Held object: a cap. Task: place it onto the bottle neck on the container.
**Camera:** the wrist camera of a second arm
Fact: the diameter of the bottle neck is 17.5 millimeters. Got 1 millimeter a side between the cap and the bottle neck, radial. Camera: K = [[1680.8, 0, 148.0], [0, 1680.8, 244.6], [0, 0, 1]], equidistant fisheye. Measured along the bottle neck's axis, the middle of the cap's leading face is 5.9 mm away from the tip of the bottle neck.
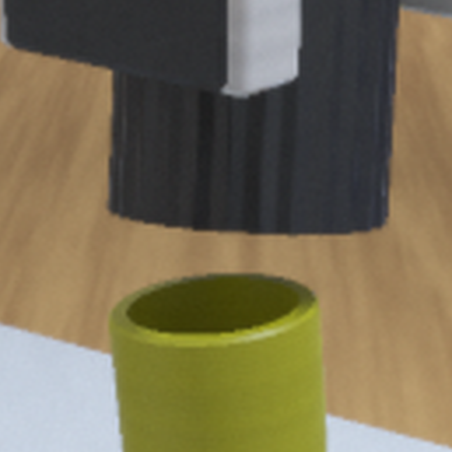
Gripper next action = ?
Tilt the cap's back end 7° left and 9° to the near side, pivoting on its leading end. Move the cap 3.5 mm left and 5.0 mm to the near side. Then slide it straight on.
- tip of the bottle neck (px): [213, 304]
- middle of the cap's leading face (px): [247, 216]
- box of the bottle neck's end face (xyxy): [107, 271, 318, 342]
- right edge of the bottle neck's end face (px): [318, 296]
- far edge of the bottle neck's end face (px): [211, 272]
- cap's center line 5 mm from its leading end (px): [250, 157]
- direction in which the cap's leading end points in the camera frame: [-0.04, 0.99, 0.14]
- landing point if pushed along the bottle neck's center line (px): [252, 282]
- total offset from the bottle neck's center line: 6.1 mm
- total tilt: 12°
